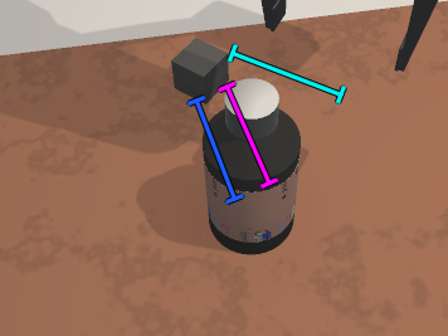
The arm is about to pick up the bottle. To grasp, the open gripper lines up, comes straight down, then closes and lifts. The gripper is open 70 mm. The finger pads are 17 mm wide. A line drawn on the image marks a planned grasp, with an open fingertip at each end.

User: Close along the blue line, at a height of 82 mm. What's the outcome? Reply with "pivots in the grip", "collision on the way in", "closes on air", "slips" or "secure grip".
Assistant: slips
